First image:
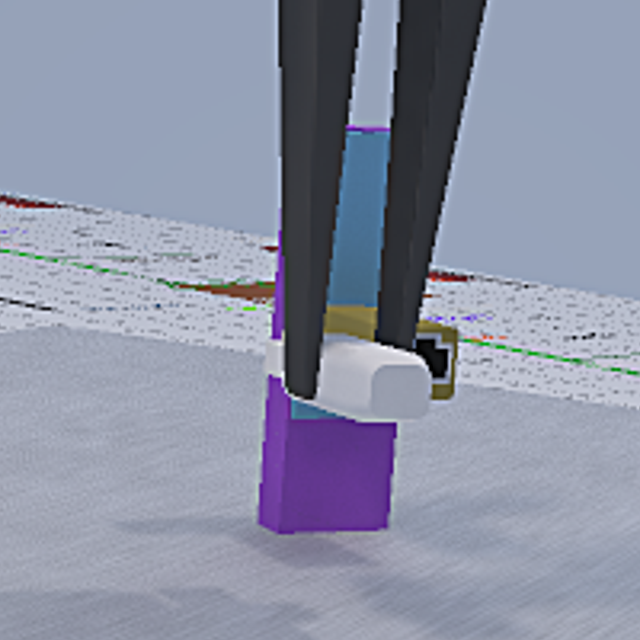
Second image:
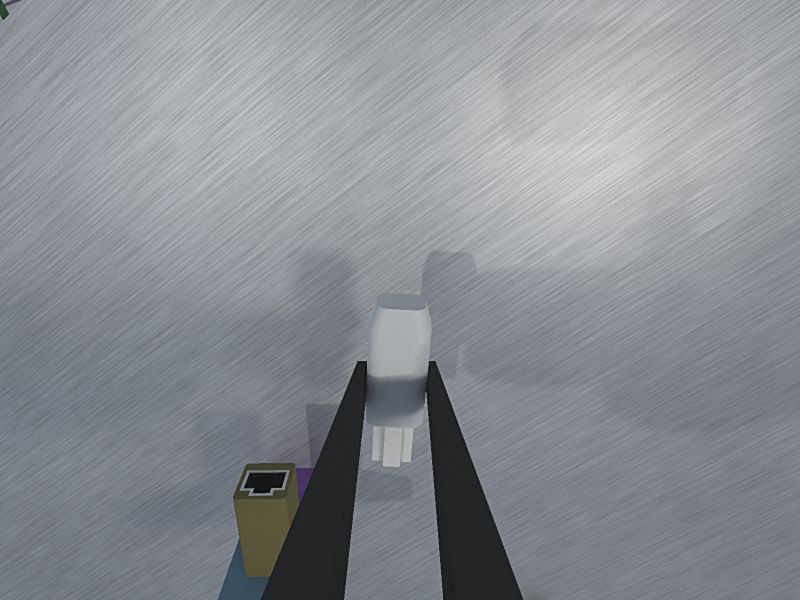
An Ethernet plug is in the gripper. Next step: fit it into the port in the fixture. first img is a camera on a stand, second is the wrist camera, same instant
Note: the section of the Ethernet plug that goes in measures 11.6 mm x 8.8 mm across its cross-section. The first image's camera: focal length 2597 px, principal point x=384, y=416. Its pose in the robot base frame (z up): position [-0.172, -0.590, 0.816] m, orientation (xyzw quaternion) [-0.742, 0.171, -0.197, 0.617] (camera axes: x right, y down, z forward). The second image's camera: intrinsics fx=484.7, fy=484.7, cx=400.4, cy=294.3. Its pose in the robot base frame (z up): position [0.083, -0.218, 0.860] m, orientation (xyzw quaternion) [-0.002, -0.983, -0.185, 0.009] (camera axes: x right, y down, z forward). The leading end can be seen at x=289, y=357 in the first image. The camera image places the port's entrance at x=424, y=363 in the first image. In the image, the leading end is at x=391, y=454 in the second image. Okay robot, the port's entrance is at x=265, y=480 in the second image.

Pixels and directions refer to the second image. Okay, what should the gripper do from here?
Swing the Ethernet plug's rear end 3° to the left and 2° away from the viewer, pivoting on its leading end. Shift the Ethernet plug 39.4 mm to the left and 10.2 mm away from the viewer. Then push it straight in.
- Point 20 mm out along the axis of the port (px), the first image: x=472, y=378
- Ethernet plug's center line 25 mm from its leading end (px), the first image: x=341, y=373
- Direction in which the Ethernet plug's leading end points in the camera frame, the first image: [-0.45, -0.15, 0.88]
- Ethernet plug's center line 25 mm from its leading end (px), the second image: x=396, y=385
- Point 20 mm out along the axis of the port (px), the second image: x=258, y=428
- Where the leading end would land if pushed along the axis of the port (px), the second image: x=391, y=486
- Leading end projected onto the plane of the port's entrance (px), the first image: x=262, y=347
